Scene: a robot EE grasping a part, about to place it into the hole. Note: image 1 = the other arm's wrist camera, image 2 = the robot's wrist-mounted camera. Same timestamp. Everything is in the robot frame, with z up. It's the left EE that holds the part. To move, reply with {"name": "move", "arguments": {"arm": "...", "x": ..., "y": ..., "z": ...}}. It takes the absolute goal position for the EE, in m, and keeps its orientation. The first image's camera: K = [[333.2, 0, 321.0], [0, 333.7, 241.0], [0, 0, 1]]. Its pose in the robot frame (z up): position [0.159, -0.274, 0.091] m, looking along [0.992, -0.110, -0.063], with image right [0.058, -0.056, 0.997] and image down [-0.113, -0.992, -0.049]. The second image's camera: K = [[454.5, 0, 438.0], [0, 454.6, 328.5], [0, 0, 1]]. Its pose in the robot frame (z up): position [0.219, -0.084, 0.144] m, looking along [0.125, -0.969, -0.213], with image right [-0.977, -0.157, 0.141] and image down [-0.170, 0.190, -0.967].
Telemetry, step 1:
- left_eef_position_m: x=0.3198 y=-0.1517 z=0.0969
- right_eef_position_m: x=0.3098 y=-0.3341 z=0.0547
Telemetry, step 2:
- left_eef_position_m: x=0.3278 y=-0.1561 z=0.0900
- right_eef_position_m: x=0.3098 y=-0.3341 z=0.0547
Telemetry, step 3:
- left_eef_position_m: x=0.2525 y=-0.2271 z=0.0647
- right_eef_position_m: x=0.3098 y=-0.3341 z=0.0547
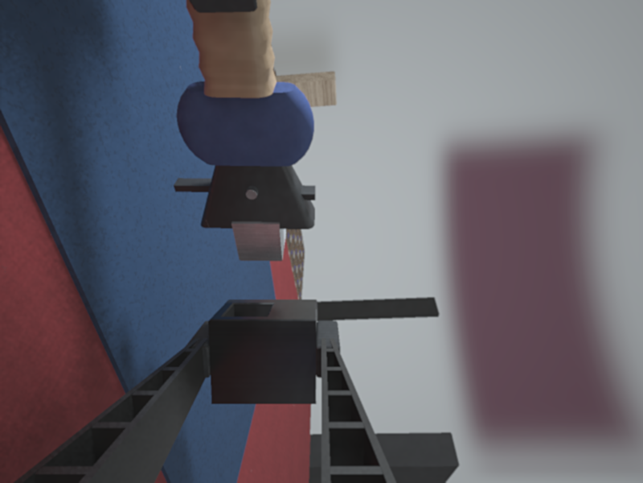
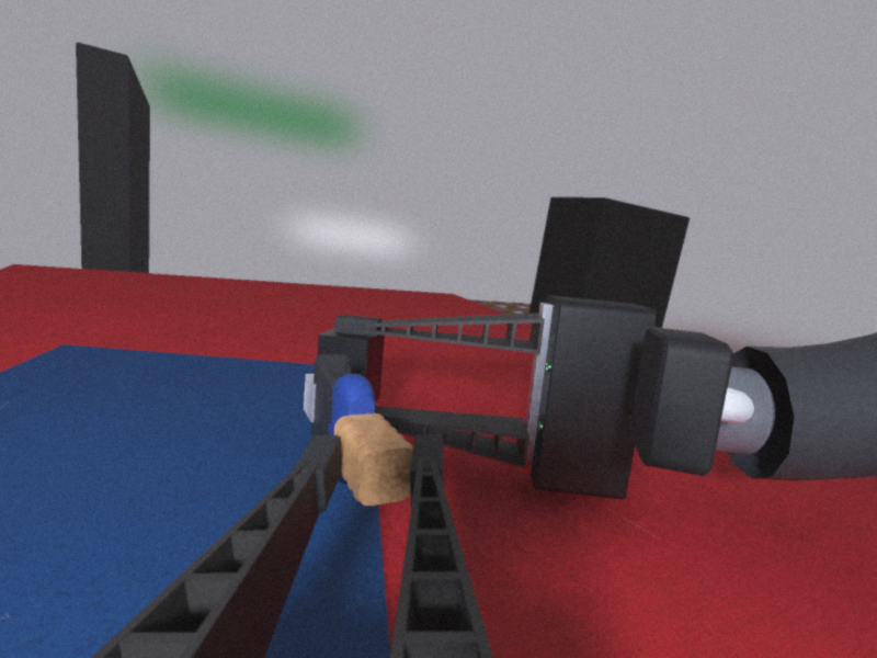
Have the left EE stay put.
{"name": "move", "arguments": {"arm": "left", "x": 0.2525, "y": -0.2271, "z": 0.0647}}
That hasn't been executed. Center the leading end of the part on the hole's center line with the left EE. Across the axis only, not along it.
{"name": "move", "arguments": {"arm": "left", "x": 0.2519, "y": -0.2267, "z": 0.0578}}
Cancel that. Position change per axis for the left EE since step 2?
x=-0.0753 y=-0.0710 z=-0.0253
